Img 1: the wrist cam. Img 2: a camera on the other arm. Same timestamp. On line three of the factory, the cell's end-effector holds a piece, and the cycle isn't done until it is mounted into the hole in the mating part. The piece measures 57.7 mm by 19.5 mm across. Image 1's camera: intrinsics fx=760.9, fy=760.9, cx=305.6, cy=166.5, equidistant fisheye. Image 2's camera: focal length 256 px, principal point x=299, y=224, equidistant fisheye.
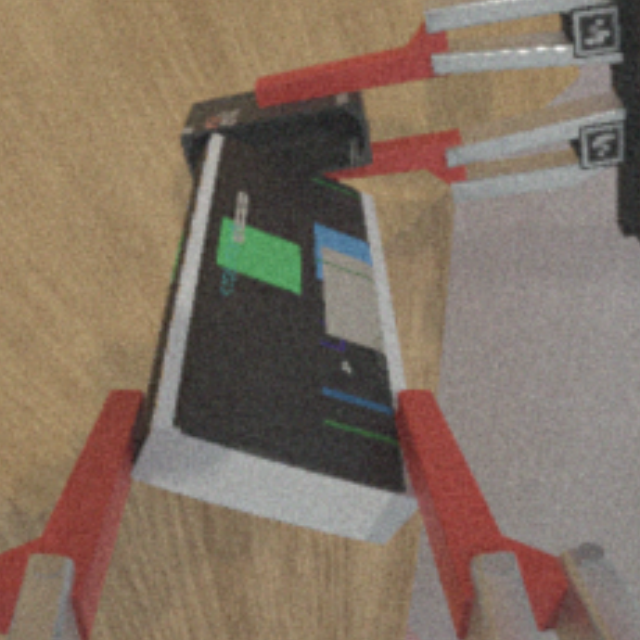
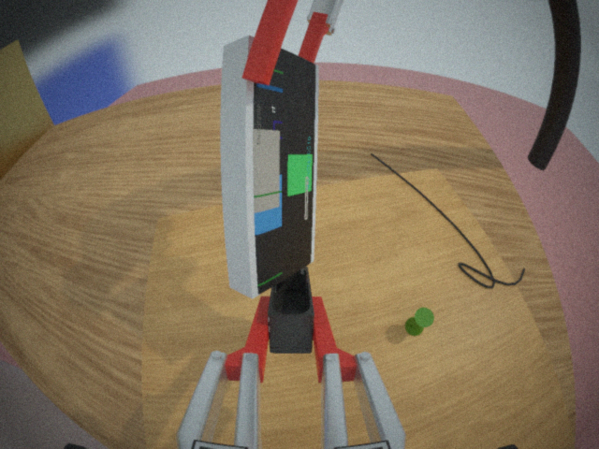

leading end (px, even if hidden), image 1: x=282, y=186
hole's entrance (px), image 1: x=276, y=149
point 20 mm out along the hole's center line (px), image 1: x=272, y=178
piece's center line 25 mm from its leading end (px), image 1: x=281, y=227
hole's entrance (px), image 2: x=291, y=286
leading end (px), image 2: x=276, y=273
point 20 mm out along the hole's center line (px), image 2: x=291, y=256
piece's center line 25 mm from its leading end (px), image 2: x=275, y=233
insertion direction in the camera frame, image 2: [-0.02, 0.97, 0.26]
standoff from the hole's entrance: 9 mm
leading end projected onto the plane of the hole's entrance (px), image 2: x=276, y=286
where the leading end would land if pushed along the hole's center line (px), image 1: x=283, y=172
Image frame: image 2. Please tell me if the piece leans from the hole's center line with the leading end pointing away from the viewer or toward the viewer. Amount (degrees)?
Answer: 2 degrees away
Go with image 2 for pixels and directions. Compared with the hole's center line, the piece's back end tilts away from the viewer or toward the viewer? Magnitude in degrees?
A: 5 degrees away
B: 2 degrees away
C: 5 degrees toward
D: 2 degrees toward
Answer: D
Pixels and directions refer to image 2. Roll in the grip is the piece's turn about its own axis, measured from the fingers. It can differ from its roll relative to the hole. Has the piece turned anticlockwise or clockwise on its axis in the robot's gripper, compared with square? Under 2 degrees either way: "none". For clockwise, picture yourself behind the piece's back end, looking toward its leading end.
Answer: clockwise
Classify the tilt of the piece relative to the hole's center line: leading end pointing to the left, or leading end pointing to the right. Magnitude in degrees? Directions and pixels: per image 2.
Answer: 0 degrees
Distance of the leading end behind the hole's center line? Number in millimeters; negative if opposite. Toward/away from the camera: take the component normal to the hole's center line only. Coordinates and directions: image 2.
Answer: 0
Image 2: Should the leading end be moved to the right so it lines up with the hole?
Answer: yes
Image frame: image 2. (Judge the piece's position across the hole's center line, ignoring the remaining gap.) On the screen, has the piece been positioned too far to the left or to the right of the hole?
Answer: It has been positioned too far to the left.
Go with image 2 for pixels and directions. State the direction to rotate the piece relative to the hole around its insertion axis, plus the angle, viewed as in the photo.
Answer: counterclockwise, 37°
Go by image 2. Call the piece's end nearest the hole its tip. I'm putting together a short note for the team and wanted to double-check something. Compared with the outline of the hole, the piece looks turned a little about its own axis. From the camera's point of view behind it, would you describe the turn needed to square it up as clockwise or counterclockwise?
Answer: Counterclockwise
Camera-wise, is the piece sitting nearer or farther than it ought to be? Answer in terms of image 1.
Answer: farther
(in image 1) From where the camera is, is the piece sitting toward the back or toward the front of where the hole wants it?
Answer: back
